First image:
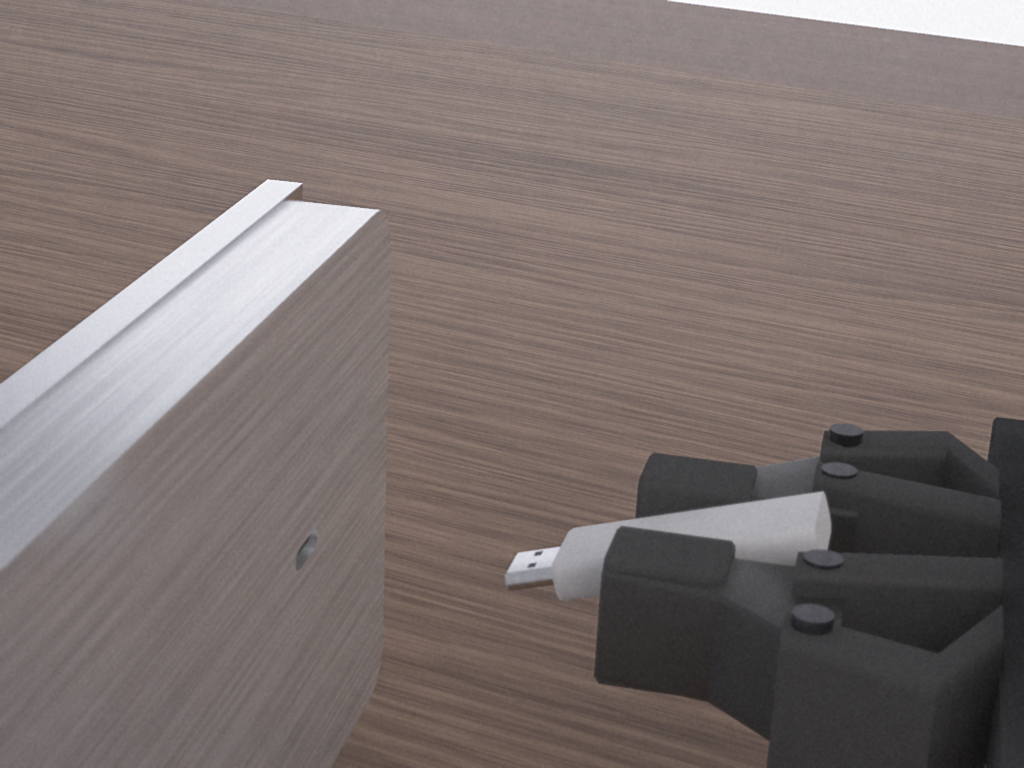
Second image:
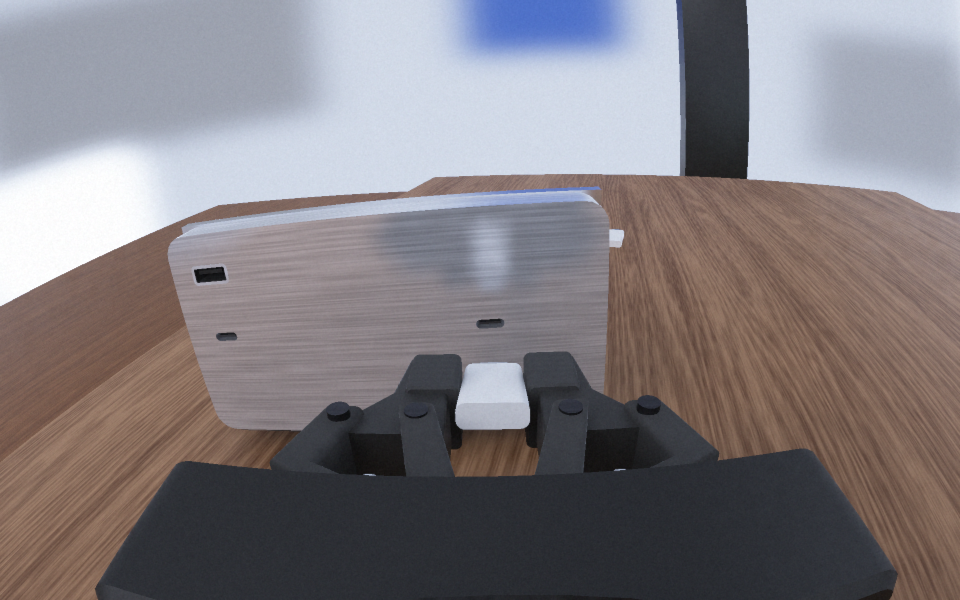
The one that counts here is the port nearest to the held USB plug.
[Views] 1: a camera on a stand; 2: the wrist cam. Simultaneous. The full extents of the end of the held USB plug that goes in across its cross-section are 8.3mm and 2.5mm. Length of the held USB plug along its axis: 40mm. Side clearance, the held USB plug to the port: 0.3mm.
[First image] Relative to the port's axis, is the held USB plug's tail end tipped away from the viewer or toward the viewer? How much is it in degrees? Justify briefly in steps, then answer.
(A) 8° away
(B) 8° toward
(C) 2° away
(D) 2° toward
If it were straight, the held USB plug would be seen about 80° from end-on
It's seen about 72° from end-on
Its tail end leans 80 - 72 = 8° toward the viewer, so its leading end points away from the viewer
=> B
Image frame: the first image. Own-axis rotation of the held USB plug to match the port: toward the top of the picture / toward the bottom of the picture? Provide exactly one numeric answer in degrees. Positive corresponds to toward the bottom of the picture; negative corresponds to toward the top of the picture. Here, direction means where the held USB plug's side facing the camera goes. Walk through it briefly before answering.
Across its leading end, its midline runs from (510, 562) to (515, 580)
Matched to the port, that would run from (510, 563) to (515, 580)
So it's rolled about 2° toward the top of the picture
=> 2
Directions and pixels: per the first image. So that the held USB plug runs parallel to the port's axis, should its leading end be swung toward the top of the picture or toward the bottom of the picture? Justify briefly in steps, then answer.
Leading end at (512, 571)
30 mm back along its center line: (743, 539)
If it were straight, that would be at (748, 605)
The difference has a component of 64.1 px toward the top of the picture
At about 8.13 px/mm, that's 64.1 / 8.13 = 7.9 mm
Its tail end leans asin(7.9 / 30) = 15° that way, so its leading end points toward the bottom of the picture
=> up
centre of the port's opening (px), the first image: (306, 549)
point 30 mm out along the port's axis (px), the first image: (532, 581)
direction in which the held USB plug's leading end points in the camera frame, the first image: [-0.94, 0.16, 0.29]
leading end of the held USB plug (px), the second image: (493, 366)
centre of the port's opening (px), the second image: (490, 323)
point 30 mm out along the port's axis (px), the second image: (490, 374)
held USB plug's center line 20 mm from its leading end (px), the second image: (493, 387)
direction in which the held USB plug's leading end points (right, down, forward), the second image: [0.03, -0.10, 0.99]
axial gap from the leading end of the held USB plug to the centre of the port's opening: 27.2 mm
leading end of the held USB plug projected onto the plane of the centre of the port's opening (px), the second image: (492, 321)
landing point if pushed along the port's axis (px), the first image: (308, 542)
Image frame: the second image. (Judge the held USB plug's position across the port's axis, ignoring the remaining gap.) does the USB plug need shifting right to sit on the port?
no
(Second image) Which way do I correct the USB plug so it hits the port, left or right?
left
